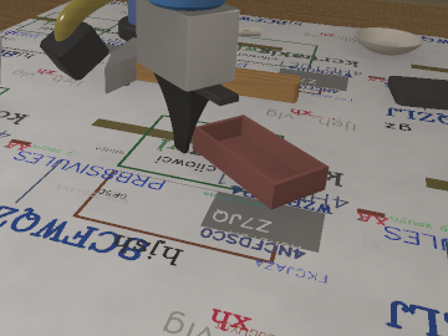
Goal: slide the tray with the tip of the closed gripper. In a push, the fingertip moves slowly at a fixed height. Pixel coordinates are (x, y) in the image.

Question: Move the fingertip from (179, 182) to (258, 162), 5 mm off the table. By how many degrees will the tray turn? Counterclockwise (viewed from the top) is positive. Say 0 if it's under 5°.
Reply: 0

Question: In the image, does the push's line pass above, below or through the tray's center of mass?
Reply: Through it

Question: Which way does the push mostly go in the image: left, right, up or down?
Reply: right
